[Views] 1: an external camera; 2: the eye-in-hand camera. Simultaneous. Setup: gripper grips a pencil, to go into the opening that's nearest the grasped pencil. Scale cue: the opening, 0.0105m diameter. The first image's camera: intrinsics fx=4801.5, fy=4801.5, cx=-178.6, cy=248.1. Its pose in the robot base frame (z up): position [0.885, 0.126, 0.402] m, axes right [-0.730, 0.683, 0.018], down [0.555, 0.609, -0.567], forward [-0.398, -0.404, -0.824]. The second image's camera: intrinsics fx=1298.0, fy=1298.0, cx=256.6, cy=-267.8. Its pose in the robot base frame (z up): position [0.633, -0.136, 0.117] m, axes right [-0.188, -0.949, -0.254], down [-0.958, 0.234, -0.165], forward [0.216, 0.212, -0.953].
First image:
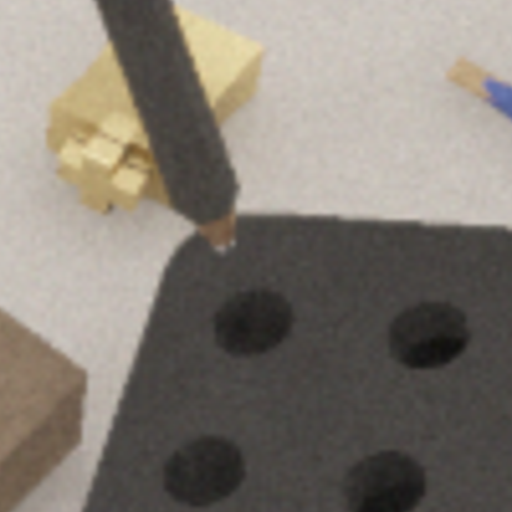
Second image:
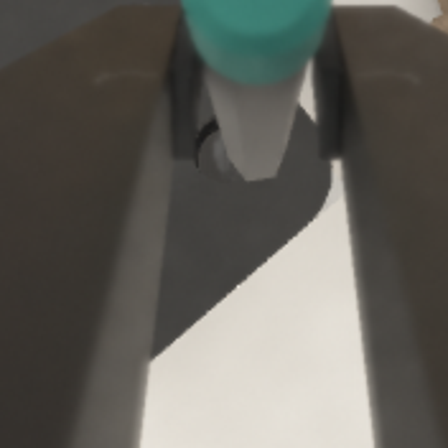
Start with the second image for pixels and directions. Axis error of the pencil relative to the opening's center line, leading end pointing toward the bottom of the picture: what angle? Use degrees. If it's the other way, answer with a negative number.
0
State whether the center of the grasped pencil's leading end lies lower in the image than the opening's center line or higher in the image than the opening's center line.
lower
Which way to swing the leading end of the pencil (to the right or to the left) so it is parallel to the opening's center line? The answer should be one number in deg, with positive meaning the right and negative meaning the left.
0
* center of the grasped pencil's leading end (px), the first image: (227, 252)
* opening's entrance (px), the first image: (251, 322)
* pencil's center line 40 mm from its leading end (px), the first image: (148, 40)
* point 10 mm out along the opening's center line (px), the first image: (233, 272)
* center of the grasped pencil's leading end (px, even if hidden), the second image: (257, 157)
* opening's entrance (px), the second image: (224, 147)
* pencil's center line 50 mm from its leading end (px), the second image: (257, 128)
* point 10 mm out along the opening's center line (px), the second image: (222, 142)
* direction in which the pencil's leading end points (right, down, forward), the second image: [0.00, 0.37, 0.93]
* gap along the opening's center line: 7 mm
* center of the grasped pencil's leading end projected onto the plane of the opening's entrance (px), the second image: (257, 161)
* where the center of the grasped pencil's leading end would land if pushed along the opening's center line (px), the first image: (241, 289)
